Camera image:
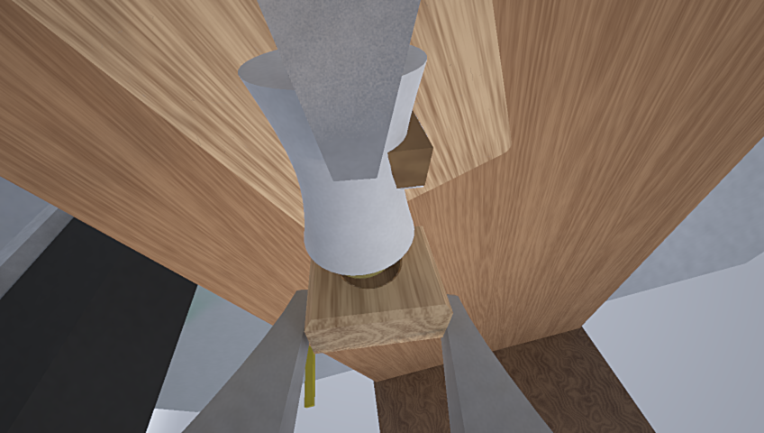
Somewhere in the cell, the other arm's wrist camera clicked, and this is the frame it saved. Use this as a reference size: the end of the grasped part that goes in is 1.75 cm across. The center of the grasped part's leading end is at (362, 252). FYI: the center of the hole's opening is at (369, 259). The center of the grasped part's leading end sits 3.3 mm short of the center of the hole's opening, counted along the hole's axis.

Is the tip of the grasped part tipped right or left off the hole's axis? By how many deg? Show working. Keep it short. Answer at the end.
Tip at (362, 252)
20 mm back along its center line: (354, 196)
If it were straight, that would be at (359, 194)
The difference has a component of 5.0 px left
At about 4.51 px/mm, that's 5.0 / 4.51 = 1.1 mm
Its back end leans asin(1.1 / 20) = 3° that way, so its tip points right
Answer: Right, 3 degrees
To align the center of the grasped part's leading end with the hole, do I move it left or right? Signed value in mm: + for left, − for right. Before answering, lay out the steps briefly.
Tip at (362, 252), hole at (369, 259)
Gap along the axis ≈ 3.3 mm
Pushed straight in, it lands at (363, 259)
Its miss has a component of 5.9 px left
Scale that way ≈ 3.51 px/mm
Offset = 5.9 / 3.51 = 1.7 mm
Answer: -1.7
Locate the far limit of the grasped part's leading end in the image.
(362, 230)
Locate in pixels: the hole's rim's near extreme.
(370, 286)
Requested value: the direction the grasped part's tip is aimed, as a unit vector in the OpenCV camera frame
[0.04, 0.71, 0.70]
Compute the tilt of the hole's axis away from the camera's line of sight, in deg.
38 degrees
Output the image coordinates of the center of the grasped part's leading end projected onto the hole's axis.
(368, 252)
